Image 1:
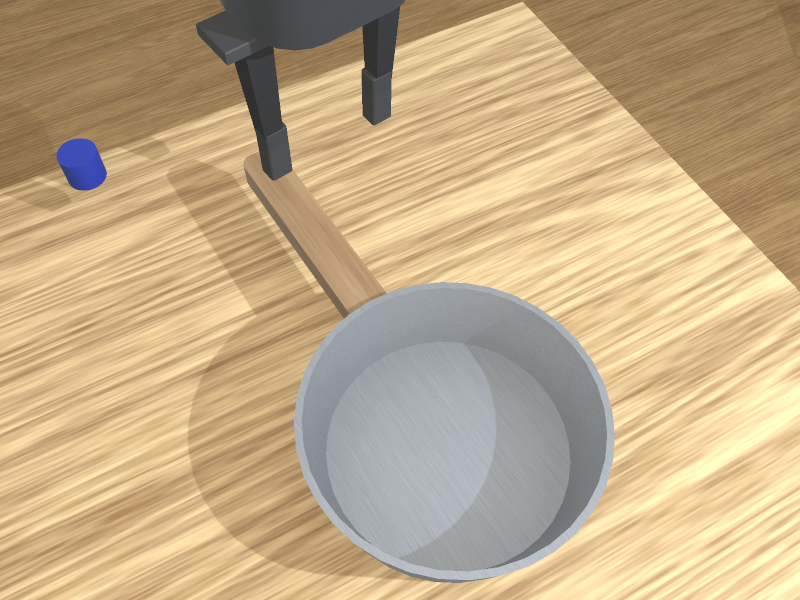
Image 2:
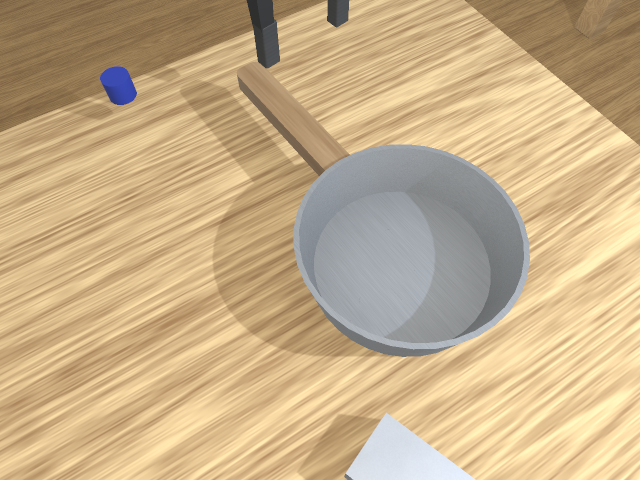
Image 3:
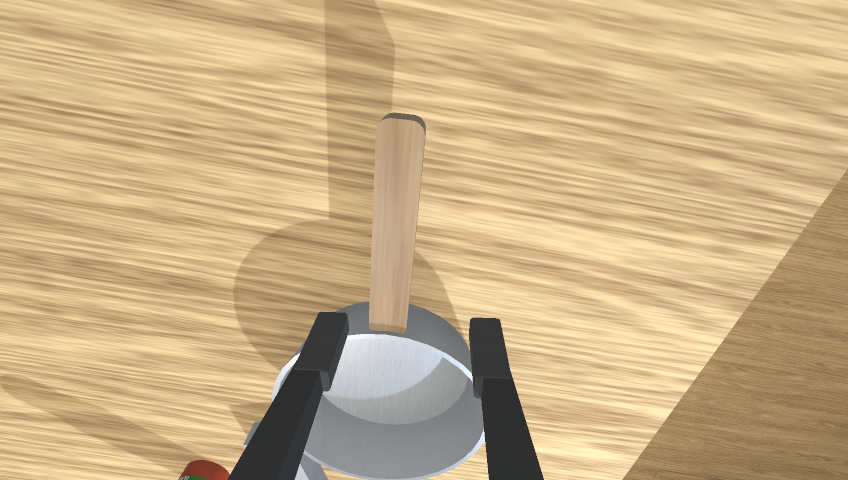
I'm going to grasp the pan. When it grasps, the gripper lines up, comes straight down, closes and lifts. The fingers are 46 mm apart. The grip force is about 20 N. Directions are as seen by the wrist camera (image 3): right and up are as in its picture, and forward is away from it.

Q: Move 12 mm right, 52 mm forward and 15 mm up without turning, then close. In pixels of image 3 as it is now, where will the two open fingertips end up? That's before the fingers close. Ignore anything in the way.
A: [391, 272] and [480, 275]

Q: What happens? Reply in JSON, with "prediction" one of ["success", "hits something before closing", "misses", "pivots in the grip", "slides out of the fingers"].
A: {"prediction": "misses"}
